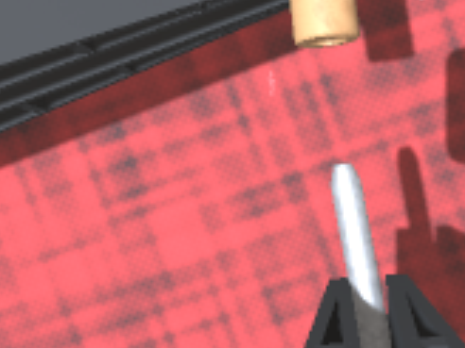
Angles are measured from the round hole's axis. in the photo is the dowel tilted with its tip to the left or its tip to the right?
left

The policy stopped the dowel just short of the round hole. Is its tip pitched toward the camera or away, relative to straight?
Its tip is pitched toward the camera.
